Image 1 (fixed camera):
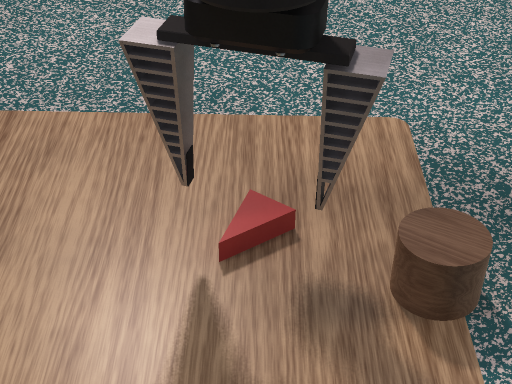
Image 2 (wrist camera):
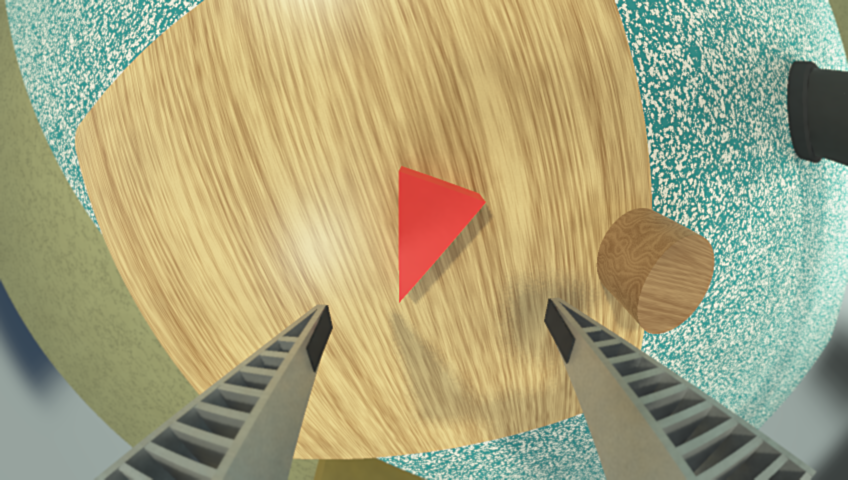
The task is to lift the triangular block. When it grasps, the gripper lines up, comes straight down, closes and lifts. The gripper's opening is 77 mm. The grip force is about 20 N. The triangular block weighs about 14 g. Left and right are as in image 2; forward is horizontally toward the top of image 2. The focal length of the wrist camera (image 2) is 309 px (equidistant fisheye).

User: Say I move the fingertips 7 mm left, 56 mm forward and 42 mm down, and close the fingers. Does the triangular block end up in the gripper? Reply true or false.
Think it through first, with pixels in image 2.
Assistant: Open fingertips: (330, 144) and (511, 139)
Their height above the table: 4 mm
Way in: clear.
Between the pads: nothing. They close 7 mm to the side of it.
Answer: false

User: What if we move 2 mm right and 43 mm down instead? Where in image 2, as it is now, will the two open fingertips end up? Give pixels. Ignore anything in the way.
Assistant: (357, 263) and (518, 259)

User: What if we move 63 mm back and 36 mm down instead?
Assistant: (364, 368) and (502, 365)

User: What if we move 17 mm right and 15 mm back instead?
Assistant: (380, 349) and (575, 337)
